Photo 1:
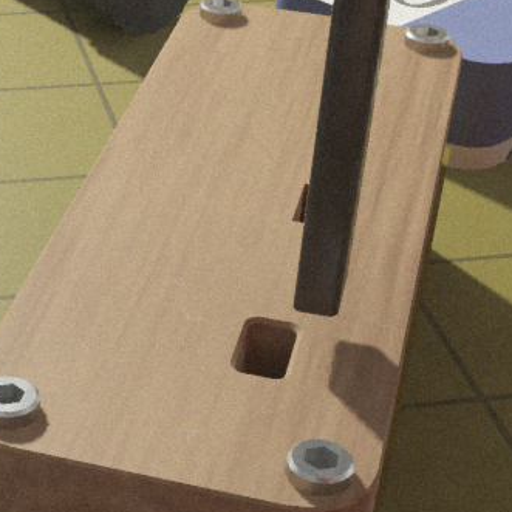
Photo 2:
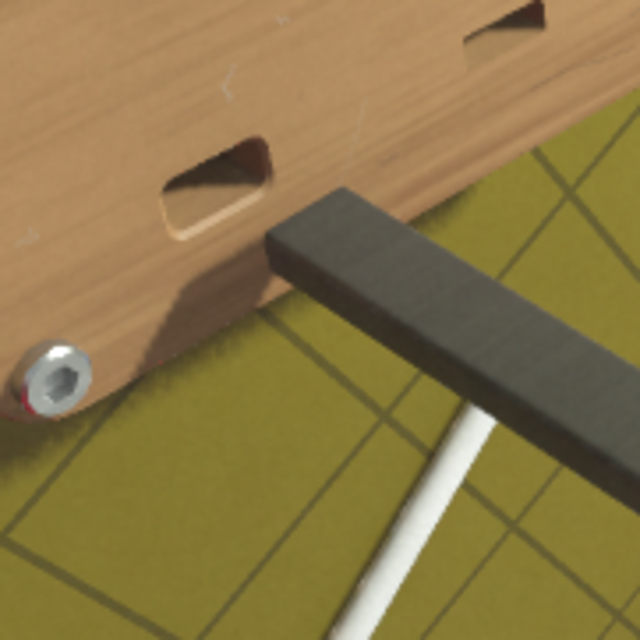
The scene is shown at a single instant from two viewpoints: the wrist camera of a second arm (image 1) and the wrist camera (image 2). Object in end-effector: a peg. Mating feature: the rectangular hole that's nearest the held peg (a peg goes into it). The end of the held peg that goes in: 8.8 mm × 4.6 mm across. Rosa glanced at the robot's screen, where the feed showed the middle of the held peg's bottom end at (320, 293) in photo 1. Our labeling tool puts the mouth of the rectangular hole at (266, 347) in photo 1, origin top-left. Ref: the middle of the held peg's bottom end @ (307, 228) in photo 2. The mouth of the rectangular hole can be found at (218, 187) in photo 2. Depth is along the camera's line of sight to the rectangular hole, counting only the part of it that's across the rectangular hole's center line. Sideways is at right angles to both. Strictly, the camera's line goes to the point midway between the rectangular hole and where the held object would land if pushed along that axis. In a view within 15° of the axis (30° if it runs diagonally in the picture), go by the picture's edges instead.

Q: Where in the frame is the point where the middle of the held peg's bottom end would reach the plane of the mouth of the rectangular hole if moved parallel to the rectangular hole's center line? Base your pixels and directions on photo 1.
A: (314, 330)
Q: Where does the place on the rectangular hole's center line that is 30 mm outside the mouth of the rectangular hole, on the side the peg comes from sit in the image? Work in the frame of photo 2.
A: (459, 357)
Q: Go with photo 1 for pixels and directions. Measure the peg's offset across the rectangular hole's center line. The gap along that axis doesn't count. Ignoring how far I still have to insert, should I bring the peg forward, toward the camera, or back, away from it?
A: I should bring it forward.
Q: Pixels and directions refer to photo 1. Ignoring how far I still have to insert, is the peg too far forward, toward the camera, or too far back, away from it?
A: It's too far back.
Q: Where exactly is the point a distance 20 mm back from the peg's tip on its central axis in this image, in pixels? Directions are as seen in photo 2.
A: (471, 333)
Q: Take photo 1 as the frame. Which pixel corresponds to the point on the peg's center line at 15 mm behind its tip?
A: (339, 161)
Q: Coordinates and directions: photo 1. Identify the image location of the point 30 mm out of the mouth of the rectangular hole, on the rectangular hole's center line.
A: (302, 77)
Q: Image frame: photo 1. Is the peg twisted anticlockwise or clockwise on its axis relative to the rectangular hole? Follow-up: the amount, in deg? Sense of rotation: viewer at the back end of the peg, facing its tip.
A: 0.8° anticlockwise
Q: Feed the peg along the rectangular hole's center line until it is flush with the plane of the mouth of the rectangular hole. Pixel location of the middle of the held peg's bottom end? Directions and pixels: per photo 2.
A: (272, 204)
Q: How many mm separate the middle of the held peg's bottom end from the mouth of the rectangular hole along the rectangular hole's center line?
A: 4.7 mm
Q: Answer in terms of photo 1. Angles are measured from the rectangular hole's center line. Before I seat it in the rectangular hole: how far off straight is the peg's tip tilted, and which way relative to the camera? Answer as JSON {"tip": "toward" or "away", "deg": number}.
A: {"tip": "toward", "deg": 1.5}
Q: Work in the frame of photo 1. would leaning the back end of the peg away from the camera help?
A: no
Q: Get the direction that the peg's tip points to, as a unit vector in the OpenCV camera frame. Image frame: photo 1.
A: [-0.02, 0.80, 0.60]
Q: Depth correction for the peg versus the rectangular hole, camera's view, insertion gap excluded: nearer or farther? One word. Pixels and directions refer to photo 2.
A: nearer
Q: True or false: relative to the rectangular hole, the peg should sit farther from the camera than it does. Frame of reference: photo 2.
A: False
